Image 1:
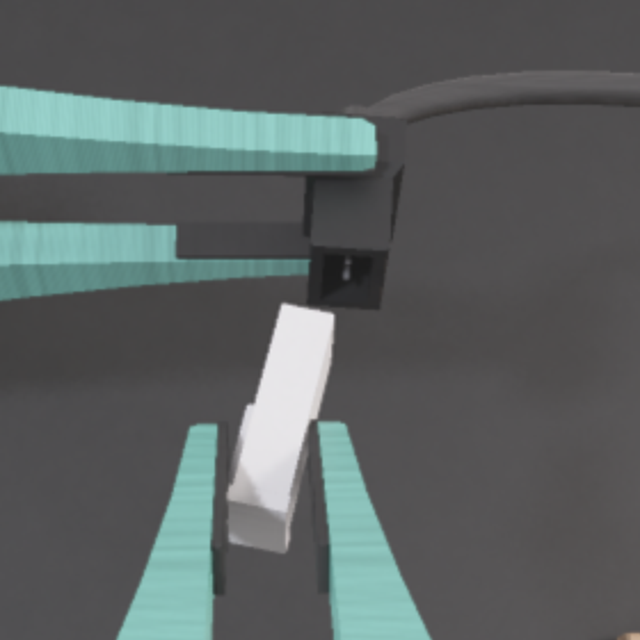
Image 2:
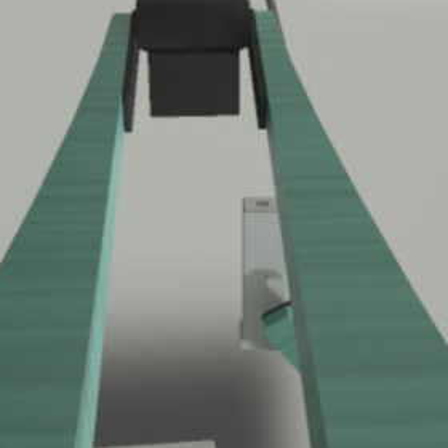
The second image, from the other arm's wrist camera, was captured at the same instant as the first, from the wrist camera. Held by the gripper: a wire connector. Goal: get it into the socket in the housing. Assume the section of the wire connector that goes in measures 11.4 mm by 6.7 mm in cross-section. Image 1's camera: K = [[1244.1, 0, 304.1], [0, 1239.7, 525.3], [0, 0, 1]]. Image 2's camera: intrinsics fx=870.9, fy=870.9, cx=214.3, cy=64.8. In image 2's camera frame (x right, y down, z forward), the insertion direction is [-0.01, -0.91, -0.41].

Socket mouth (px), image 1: (346, 279)
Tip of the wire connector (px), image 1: (307, 332)
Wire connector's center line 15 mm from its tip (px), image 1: (281, 431)
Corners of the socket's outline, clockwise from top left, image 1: (323, 253), (374, 257), (367, 303), (320, 300)
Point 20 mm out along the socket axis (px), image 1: (339, 398)
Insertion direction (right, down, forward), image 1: [0.07, -0.92, 0.40]
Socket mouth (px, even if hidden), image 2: (194, 103)
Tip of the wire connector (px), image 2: (273, 203)
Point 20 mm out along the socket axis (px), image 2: (196, 196)
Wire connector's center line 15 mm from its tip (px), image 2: (273, 275)
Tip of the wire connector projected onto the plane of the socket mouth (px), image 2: (275, 114)
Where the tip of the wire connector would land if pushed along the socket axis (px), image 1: (316, 215)
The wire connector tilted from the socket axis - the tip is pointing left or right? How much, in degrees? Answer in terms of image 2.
0°
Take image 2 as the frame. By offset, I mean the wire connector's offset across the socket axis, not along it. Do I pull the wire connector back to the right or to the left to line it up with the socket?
left
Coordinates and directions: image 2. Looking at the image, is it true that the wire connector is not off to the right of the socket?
No
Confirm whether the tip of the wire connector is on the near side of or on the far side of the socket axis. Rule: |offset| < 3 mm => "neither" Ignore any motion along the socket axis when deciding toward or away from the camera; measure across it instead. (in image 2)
Near side
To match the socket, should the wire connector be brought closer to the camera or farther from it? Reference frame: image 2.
Farther
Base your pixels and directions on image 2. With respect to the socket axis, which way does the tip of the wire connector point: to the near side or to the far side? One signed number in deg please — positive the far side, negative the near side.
+9
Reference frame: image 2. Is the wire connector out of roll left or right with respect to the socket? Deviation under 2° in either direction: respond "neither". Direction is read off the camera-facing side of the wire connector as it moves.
neither
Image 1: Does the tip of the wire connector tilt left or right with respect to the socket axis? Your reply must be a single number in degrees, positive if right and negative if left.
+9
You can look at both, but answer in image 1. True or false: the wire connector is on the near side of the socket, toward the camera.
True
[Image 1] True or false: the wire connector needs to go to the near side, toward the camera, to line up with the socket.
False
